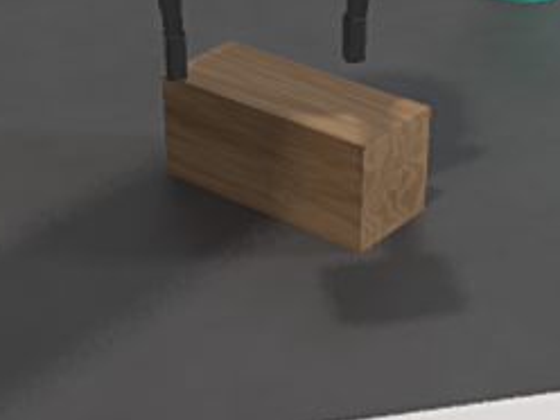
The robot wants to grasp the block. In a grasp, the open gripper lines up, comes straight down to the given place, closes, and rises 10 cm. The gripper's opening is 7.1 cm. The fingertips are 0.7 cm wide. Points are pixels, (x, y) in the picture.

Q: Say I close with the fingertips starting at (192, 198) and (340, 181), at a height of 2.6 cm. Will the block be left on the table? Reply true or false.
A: true
